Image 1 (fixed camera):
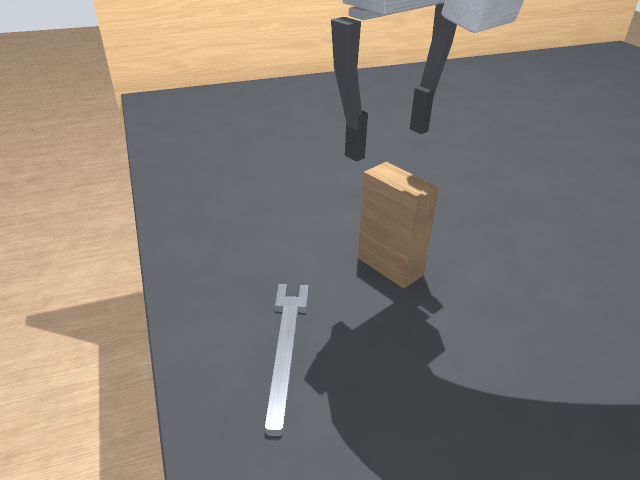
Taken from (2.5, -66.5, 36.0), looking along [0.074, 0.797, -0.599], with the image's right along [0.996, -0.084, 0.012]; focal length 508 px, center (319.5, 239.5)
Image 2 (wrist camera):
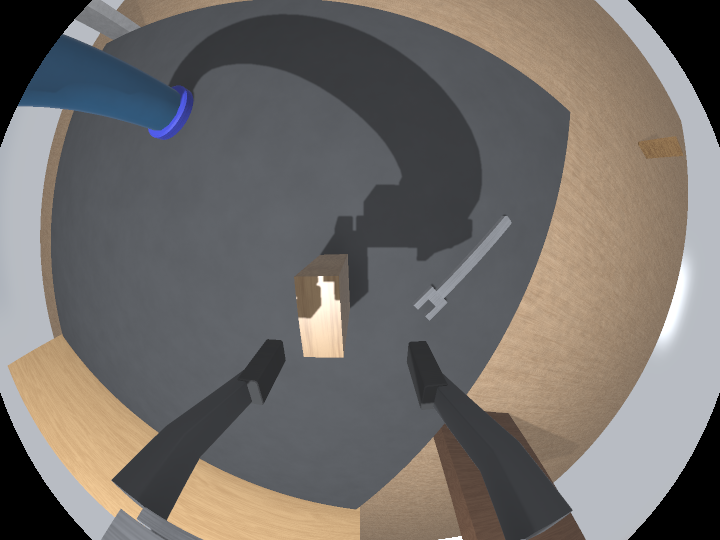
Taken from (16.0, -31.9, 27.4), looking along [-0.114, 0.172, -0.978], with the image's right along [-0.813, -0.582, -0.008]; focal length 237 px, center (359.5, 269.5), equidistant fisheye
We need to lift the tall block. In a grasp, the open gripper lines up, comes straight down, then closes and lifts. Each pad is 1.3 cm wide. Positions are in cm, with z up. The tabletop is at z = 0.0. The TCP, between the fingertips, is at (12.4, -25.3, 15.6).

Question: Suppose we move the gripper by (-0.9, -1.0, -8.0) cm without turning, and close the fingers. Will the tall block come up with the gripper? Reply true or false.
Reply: false

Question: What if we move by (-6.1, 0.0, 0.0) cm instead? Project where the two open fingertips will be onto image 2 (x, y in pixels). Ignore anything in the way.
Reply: (366, 398) and (470, 389)

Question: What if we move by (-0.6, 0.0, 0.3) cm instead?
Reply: (292, 359) and (416, 360)

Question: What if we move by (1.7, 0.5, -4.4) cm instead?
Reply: (280, 313) and (375, 315)

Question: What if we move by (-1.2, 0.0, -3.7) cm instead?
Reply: (312, 334) and (410, 333)

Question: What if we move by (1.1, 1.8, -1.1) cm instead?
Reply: (264, 350) and (373, 354)

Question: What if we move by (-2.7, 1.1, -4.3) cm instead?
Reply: (322, 350) and (414, 350)

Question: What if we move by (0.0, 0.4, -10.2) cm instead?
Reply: (313, 300) and (386, 300)

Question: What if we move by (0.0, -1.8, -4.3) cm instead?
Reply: (312, 305) and (412, 304)
